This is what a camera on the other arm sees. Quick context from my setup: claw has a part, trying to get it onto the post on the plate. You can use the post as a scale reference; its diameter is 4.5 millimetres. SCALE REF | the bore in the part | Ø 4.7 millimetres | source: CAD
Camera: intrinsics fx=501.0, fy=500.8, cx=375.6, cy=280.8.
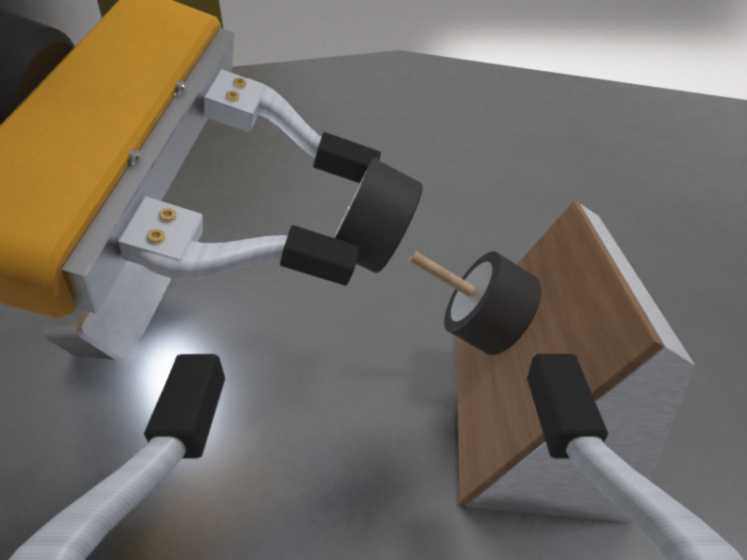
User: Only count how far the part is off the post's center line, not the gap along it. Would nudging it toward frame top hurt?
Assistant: Yes
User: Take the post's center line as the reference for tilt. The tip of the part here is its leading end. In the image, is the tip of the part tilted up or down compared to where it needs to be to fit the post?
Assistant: up
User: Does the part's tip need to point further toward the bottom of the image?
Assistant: Yes
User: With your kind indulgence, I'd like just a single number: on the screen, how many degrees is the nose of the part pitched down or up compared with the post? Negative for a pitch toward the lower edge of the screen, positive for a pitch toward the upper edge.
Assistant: +4°
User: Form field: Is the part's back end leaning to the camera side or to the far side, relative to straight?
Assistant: The back end leans 2° to the far side.
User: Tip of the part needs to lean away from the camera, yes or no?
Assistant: Yes
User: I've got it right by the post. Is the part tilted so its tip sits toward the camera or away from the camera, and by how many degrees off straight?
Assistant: Tip toward the camera, 2°
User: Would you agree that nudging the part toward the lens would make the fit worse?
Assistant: Yes
